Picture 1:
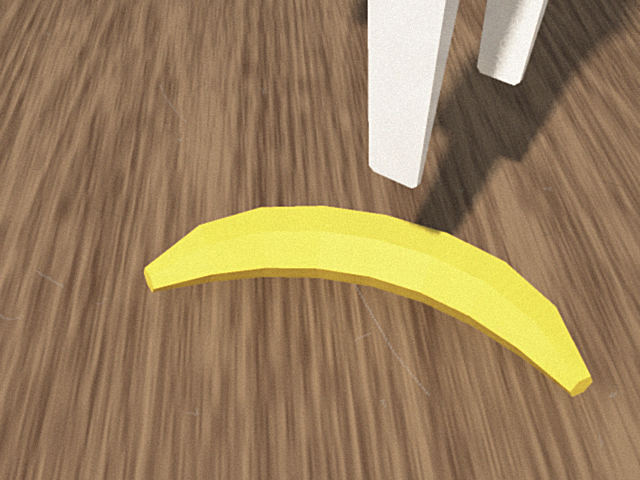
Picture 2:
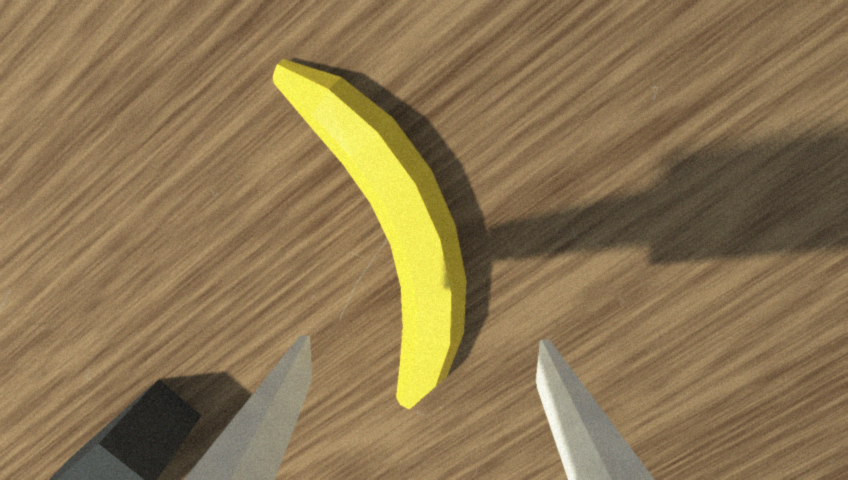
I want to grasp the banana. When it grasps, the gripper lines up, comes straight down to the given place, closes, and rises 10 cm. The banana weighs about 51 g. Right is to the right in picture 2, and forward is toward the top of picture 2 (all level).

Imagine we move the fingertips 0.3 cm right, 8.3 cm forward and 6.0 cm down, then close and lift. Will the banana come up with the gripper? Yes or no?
No

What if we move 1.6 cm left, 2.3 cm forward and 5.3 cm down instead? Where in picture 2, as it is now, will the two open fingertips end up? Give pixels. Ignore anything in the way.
(297, 226) and (468, 229)
